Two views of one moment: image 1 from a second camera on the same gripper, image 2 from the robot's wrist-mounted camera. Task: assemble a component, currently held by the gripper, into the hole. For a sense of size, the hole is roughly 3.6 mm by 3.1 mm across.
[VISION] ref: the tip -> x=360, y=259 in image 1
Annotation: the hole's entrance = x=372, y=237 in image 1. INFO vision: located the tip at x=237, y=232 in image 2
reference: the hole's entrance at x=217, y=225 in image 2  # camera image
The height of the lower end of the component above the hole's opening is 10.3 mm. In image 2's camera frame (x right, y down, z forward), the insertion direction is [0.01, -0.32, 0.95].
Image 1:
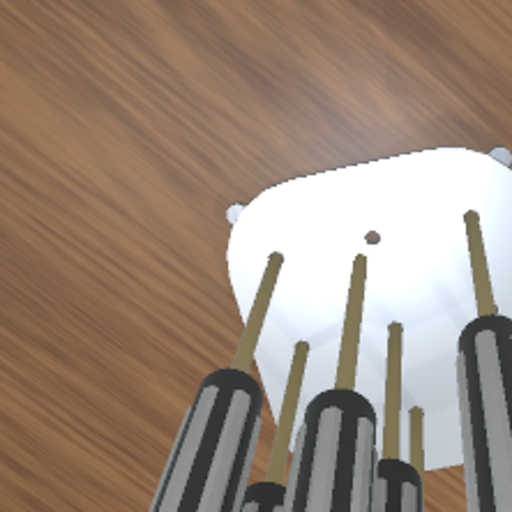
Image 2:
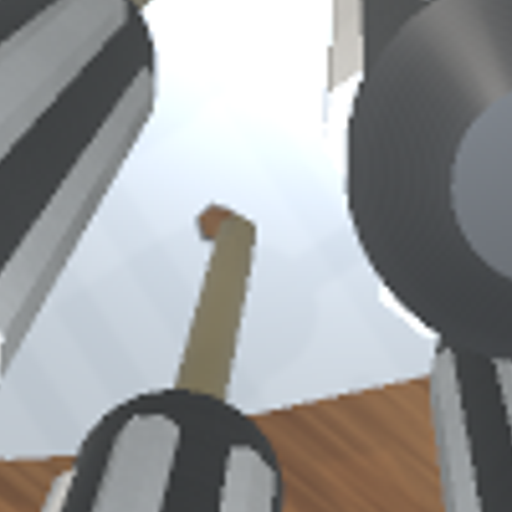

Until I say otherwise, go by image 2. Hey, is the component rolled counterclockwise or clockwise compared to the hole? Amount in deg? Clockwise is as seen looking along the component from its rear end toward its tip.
Unclear from this view: somewhere between 41° clockwise and 8° clockwise. A closer look or another angle would help.
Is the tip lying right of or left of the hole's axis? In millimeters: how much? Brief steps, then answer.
Tip at x=237, y=232, hole at x=217, y=225
Gap along the axis ≈ 10.3 mm
Pushed straight in, it lands at x=243, y=209
Its miss has a component of 25.7 px right
Scale that way ≈ 11.56 px/mm
Offset = 25.7 / 11.56 = 2.2 mm
=> right, 2.2 mm
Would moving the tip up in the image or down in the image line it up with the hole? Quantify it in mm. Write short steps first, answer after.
Tip at x=237, y=232, hole at x=217, y=225
Gap along the axis ≈ 10.3 mm
Pushed straight in, it lands at x=243, y=209
Its miss has a component of 15.6 px up in the image
Scale that way ≈ 11.34 px/mm
Offset = 15.6 / 11.34 = 1.4 mm
=> down, 1.4 mm
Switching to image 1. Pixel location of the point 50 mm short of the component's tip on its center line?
x=347, y=360
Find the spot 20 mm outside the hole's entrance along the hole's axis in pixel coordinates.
x=369, y=269
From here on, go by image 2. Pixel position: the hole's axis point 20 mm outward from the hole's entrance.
x=203, y=273
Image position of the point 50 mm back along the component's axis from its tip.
x=201, y=388
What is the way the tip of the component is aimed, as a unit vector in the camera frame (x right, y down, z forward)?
[0.01, -0.32, 0.95]
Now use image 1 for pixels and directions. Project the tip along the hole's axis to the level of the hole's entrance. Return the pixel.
x=362, y=243
